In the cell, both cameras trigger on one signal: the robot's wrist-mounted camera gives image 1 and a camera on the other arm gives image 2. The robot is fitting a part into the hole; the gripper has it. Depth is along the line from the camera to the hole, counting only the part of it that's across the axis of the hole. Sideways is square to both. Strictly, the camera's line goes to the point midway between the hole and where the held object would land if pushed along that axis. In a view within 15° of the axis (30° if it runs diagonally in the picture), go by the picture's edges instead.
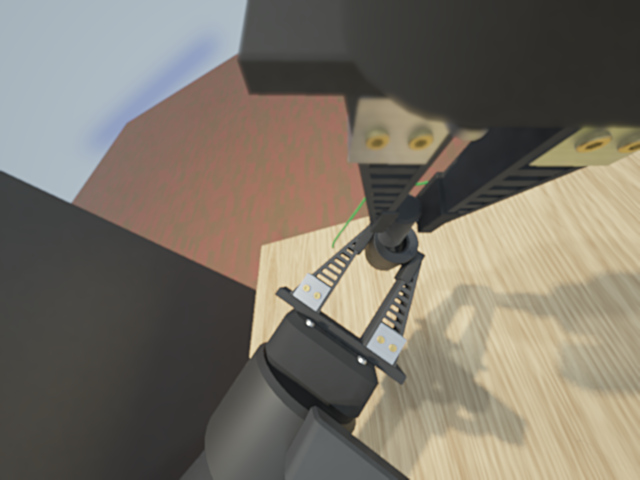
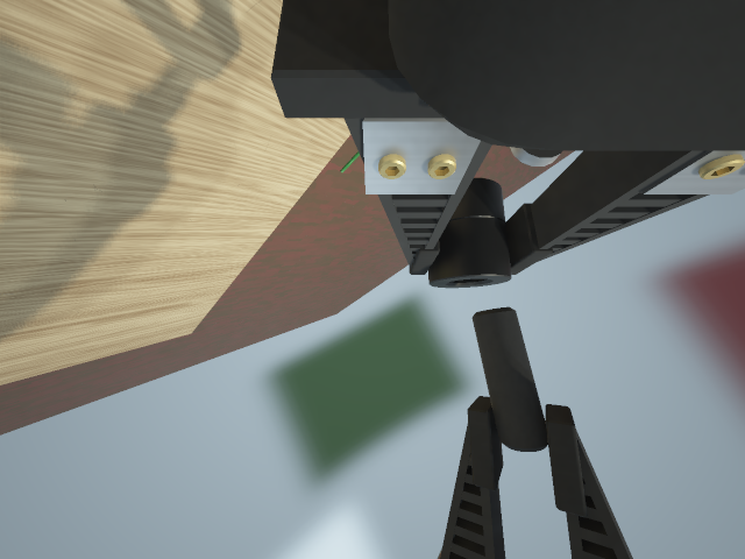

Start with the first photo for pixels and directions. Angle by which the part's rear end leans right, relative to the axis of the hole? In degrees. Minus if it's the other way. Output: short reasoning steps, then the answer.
Tip at (389, 236)
30 mm back along its center line: (400, 216)
If it were straight, that would be at (409, 215)
The difference has a component of 9.2 px left
At about 2.27 px/mm, that's 9.2 / 2.27 = 4.1 mm
Its rear end leans asin(4.1 / 30) = 8° that way, so its tip points right
Answer: -8
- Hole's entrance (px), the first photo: (396, 241)
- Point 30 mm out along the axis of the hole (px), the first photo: (416, 223)
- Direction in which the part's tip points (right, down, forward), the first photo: [0.14, 0.27, 0.95]
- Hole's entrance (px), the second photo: (468, 282)
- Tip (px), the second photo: (492, 310)
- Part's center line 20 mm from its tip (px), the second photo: (507, 373)
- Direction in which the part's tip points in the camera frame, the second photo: [-0.13, -0.96, 0.25]
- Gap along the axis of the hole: 10.0 mm
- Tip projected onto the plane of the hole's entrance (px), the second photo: (489, 280)
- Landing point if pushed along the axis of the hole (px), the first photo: (385, 240)
